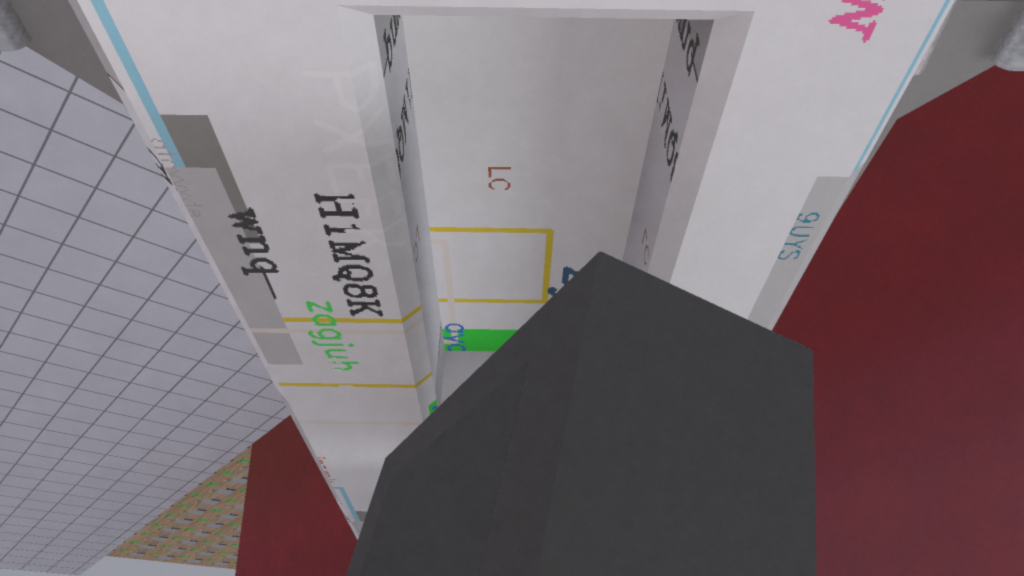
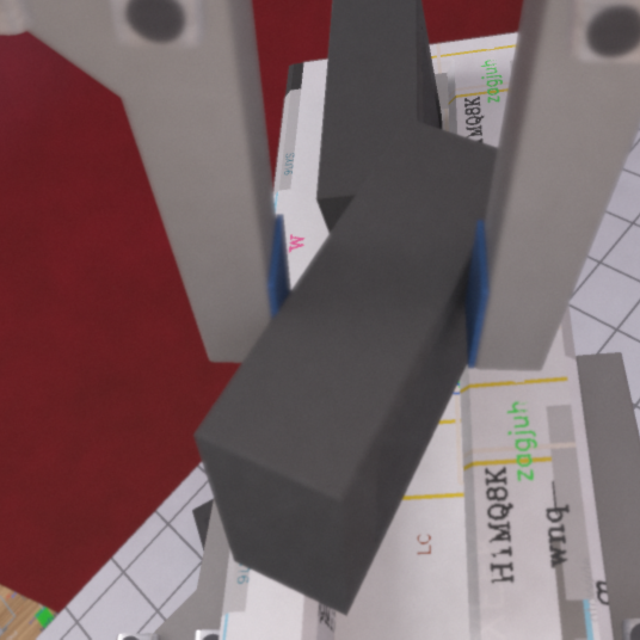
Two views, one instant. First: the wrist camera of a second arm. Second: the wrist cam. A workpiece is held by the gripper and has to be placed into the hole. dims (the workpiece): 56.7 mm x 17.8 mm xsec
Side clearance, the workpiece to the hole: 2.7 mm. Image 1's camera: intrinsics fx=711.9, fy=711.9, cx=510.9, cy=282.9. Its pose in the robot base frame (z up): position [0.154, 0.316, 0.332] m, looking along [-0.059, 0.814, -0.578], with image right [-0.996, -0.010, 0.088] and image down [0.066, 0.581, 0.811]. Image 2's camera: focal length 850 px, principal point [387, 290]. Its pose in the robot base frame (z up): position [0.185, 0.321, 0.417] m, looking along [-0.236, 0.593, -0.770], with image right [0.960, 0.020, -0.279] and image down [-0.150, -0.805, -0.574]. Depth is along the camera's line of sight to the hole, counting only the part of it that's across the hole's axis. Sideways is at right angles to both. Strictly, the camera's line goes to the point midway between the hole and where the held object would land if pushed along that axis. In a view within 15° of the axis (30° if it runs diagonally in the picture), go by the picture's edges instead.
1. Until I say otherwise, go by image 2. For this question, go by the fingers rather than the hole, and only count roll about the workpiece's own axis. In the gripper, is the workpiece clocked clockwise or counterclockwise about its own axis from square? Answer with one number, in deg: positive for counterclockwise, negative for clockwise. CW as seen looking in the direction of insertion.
-24
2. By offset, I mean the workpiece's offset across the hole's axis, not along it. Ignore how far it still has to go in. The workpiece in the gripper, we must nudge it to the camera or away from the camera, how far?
To the camera, 6.9 mm.
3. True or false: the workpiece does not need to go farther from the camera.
True
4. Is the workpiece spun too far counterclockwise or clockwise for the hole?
Clockwise
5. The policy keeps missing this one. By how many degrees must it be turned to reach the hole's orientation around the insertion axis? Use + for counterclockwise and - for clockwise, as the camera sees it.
24°
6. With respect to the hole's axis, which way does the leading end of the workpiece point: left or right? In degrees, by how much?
Left, 12°
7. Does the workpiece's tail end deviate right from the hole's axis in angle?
Yes
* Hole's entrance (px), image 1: [530, 302]
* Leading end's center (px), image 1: [537, 416]
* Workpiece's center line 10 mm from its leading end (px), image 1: [516, 513]
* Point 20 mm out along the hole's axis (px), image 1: [531, 495]
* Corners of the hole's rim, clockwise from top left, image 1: [369, 31], [718, 35], [608, 434], [438, 431]
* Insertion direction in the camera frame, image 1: [0.01, -0.80, 0.60]
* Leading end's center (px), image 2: [375, 426]
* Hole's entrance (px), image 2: [391, 490]
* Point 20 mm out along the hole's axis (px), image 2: [366, 437]
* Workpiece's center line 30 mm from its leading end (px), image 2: [379, 315]
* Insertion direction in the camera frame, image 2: [0.18, 0.57, 0.80]
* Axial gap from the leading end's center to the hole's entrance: 9.2 mm
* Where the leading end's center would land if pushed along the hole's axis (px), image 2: [386, 450]
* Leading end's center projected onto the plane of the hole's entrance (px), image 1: [537, 339]
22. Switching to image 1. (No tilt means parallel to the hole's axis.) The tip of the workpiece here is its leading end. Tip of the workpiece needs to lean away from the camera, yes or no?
Yes
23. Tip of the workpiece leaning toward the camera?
Yes
